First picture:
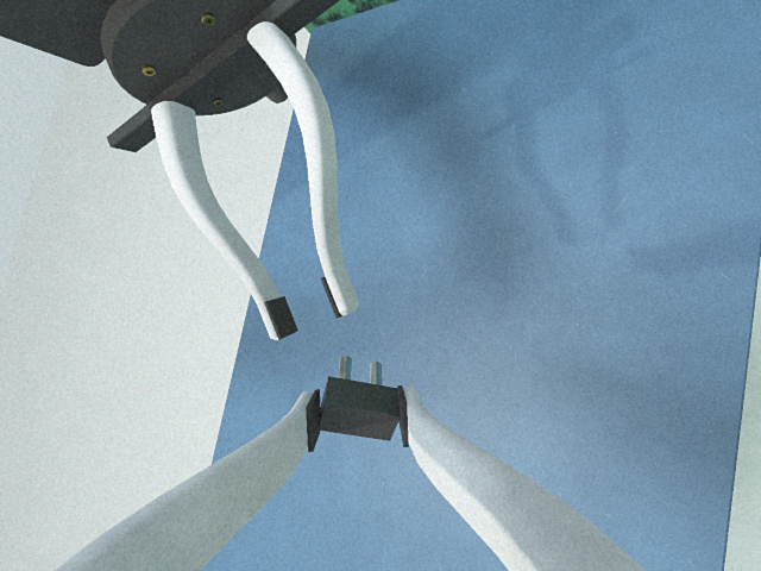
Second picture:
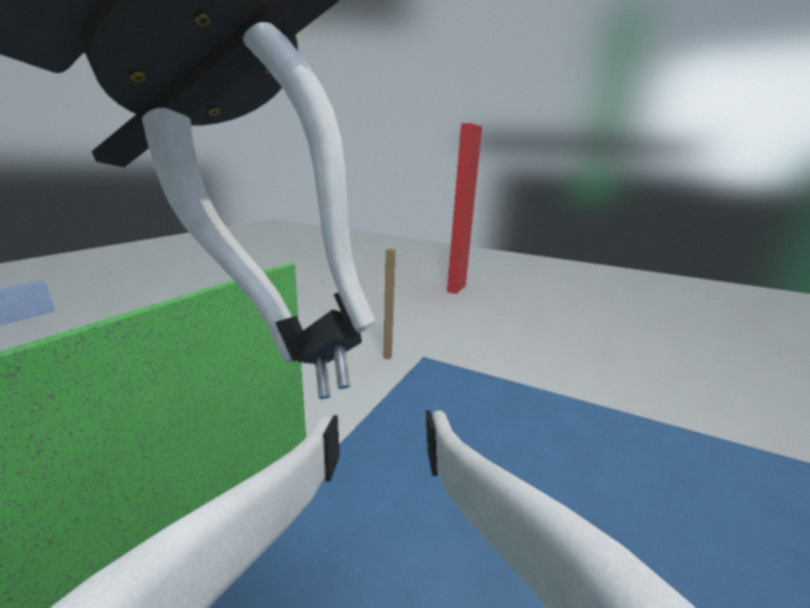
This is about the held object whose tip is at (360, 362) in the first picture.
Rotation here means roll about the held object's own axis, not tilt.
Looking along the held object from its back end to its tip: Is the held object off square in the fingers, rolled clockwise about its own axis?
Yes
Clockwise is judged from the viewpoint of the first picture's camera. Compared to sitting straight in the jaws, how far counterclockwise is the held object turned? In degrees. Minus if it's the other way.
-16.4
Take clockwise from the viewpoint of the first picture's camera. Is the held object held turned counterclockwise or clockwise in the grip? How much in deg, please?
Clockwise, 16.4 degrees
